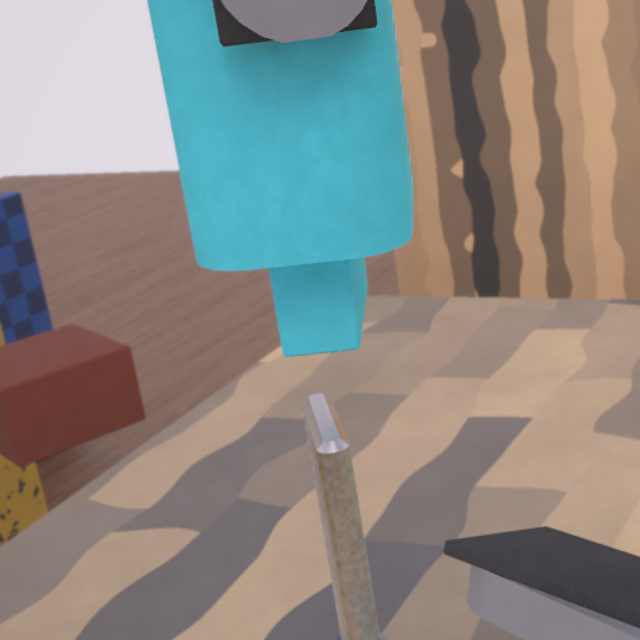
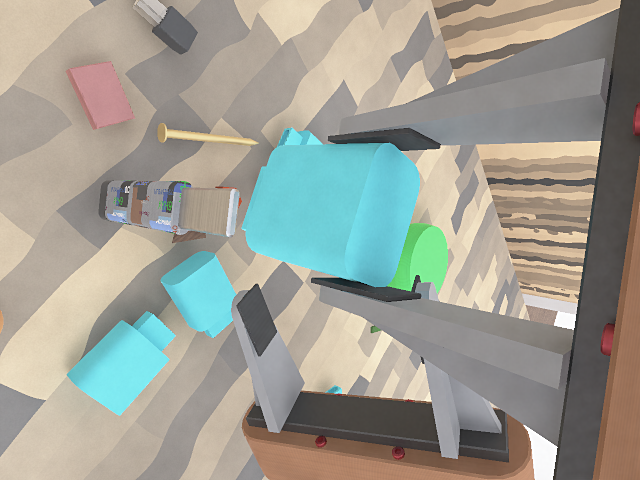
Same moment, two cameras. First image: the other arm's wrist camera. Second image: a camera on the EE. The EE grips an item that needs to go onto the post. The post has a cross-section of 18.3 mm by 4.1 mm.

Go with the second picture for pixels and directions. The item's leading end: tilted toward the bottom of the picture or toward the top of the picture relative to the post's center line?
Up

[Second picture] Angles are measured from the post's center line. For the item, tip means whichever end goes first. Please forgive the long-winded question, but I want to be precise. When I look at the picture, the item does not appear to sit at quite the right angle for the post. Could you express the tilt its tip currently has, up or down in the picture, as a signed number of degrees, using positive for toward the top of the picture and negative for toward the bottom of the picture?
+2.4°

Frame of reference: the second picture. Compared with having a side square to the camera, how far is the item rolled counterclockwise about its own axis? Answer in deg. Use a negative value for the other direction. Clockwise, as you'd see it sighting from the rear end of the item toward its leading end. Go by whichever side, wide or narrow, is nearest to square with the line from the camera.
-14.1

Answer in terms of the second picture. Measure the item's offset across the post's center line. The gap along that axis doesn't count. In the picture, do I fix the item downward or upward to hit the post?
Fix it downward in the picture.

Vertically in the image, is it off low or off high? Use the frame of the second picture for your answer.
High

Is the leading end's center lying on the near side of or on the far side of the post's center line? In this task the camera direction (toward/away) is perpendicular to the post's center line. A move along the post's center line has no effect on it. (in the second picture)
Far side

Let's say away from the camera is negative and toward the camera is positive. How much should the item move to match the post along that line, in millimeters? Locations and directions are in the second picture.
+3.3 mm

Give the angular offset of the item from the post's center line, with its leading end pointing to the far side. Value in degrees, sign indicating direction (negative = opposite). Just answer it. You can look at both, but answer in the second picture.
-0.1

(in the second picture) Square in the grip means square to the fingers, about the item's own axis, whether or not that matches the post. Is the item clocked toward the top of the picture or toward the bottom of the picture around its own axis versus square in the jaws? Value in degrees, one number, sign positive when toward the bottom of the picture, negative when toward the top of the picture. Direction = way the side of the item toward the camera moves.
-12.6

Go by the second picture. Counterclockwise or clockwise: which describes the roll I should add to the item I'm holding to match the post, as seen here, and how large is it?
Counterclockwise, 12.6°.

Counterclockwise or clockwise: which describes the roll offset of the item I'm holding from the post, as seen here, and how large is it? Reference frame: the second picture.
Clockwise, 12.6°.
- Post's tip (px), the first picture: (323, 416)
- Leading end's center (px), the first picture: (328, 318)
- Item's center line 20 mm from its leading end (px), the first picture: (306, 168)
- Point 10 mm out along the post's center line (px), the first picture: (311, 343)
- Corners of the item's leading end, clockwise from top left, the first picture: (301, 292), (368, 285), (360, 350), (282, 358)
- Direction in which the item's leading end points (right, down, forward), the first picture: [0.09, 0.93, 0.35]
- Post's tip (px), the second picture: (234, 213)
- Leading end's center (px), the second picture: (260, 201)
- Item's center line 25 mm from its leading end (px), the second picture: (309, 208)
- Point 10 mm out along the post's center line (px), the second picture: (250, 215)
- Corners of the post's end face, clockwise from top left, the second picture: (234, 191), (239, 192), (234, 235), (229, 234)
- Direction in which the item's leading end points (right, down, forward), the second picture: [-0.72, -0.15, 0.68]
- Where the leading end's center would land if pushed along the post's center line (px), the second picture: (242, 200)
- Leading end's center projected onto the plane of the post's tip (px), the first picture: (341, 397)
